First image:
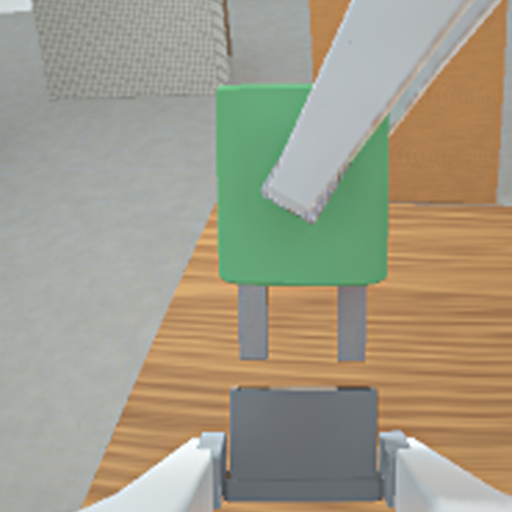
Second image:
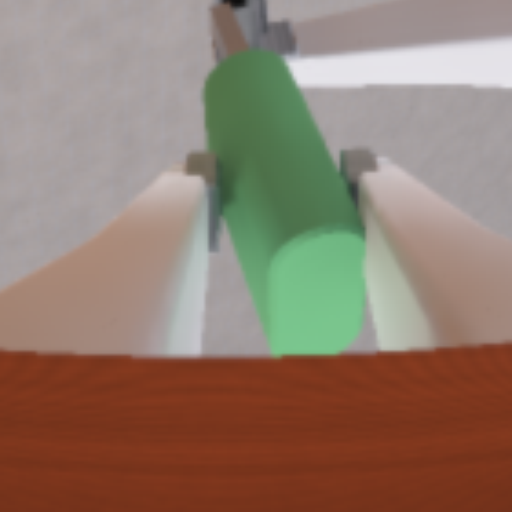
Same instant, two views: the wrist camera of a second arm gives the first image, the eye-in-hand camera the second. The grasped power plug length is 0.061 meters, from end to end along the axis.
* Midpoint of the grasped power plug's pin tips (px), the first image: (302, 359)
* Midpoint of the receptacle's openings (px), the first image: (303, 388)
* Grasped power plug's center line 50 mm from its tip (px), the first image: (302, 137)
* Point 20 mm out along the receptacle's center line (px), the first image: (303, 299)
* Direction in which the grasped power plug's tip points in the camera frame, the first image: [0.00, 0.99, 0.14]
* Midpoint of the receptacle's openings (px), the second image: (238, 36)
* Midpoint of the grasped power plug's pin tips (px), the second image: (221, 58)
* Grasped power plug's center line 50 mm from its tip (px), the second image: (298, 250)
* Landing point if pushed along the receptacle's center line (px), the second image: (221, 38)
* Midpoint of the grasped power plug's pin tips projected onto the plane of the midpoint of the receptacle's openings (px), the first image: (302, 386)
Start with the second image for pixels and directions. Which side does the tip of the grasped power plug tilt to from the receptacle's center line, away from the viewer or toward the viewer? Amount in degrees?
Away, 1°
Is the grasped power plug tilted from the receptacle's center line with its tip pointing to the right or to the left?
Left
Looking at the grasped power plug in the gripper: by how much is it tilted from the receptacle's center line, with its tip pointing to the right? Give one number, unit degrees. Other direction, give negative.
-15
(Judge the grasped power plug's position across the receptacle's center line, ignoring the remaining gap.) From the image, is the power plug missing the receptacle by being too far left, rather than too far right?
Yes
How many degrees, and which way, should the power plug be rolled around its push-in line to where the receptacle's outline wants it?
4° counterclockwise.
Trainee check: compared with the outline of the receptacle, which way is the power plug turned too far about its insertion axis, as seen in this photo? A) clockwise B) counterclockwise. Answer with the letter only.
A
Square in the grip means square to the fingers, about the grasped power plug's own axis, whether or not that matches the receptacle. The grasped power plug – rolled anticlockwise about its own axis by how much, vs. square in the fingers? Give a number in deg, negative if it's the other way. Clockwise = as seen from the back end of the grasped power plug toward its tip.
0
